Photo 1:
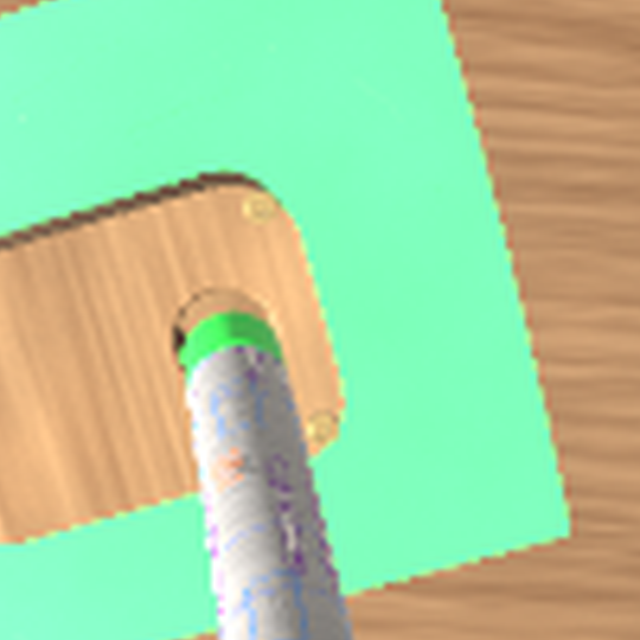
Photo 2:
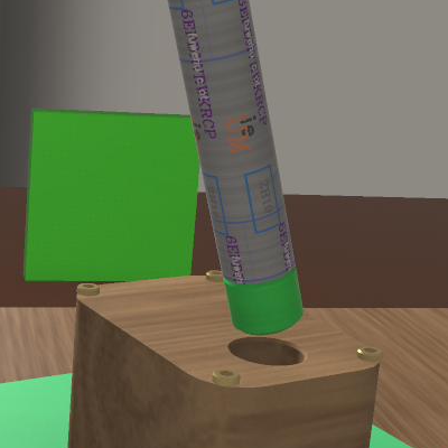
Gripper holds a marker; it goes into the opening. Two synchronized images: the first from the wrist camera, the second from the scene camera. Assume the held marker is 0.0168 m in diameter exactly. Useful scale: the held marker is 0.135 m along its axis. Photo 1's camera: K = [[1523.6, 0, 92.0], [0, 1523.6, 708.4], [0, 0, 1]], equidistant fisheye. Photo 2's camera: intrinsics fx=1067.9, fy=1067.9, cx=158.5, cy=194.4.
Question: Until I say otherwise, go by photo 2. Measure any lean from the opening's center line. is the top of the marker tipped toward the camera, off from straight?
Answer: yes
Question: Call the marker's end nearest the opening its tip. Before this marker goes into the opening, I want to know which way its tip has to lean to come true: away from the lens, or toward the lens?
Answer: Toward the lens
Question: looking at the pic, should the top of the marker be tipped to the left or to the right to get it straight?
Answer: right
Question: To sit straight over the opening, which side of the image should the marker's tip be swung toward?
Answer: Left
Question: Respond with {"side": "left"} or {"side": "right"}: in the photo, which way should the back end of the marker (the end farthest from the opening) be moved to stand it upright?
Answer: {"side": "right"}
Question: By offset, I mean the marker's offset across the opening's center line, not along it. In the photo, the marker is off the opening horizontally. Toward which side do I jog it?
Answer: The right side
